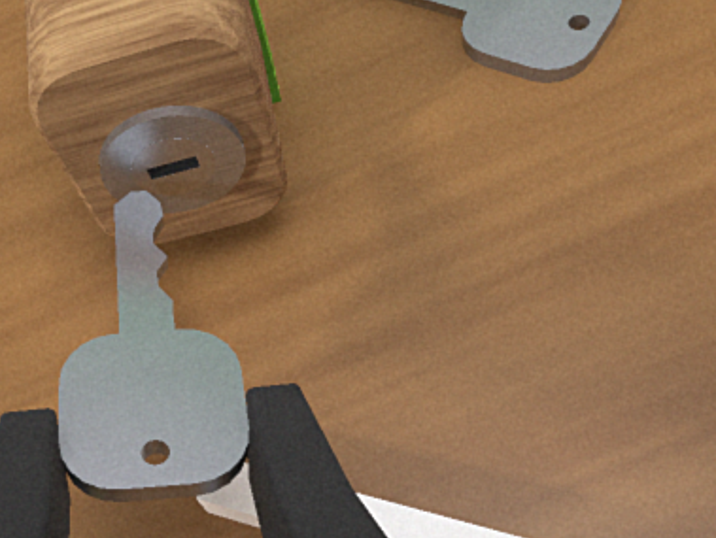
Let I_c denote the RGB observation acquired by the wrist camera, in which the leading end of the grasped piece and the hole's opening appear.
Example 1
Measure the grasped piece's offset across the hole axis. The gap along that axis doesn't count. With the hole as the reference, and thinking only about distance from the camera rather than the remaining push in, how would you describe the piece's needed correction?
Closer to the camera

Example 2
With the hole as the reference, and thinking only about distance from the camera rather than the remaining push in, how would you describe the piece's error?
Further from the camera than the target

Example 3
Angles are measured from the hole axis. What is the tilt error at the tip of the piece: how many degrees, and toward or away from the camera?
8.2° away from the camera

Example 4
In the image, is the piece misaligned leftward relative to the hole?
Yes

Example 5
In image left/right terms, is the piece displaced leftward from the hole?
Yes

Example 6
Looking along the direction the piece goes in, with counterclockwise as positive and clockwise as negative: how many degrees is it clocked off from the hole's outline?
-15.3°

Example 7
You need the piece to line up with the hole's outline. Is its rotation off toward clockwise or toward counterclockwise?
It's off toward clockwise.
